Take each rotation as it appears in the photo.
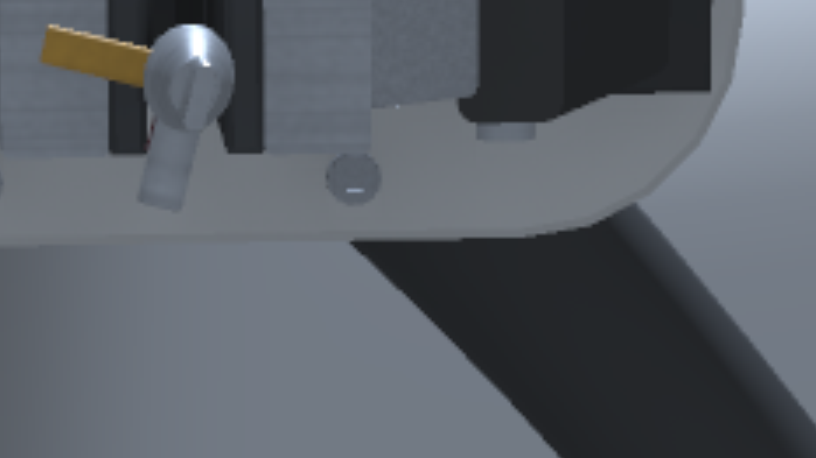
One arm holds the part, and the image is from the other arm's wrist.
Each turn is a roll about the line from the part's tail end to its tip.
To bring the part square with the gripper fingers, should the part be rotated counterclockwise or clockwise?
counterclockwise
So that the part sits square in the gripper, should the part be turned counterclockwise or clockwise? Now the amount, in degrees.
counterclockwise, 14 degrees
